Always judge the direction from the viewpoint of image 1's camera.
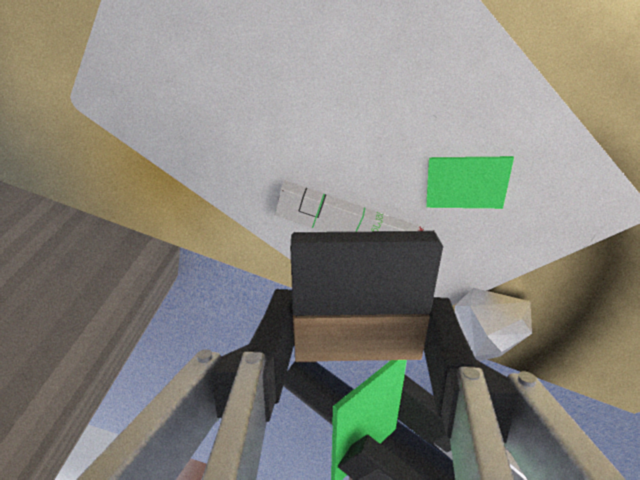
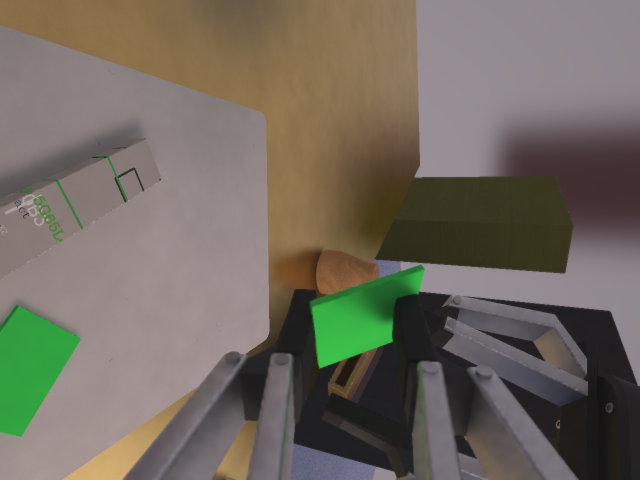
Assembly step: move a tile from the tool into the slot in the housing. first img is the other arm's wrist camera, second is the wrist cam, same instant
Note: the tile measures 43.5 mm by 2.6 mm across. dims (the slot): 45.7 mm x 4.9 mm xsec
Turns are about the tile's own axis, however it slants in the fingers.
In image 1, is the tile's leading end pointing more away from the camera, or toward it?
toward
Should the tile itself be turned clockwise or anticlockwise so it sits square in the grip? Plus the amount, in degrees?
anticlockwise, 24°
